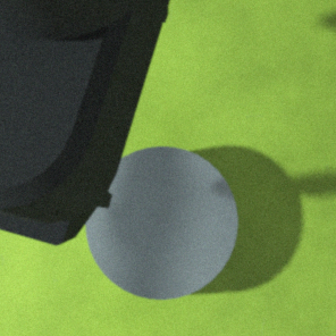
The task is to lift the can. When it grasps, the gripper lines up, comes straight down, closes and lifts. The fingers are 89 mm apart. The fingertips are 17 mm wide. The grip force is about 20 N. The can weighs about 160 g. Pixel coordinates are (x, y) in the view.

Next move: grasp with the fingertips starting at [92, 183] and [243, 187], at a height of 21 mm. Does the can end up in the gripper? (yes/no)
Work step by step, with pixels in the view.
Way in: clear.
The fingers overlap it by 14 mm from their tips.
Width at the pads: 79 mm
Once gripped, the pads press on it about 20° from head-on.
Weight: about 160 g
Center of mass: [162, 223], 21 mm horizontally from the middle of where it's gripped
The pads can hold that.
Answer: yes
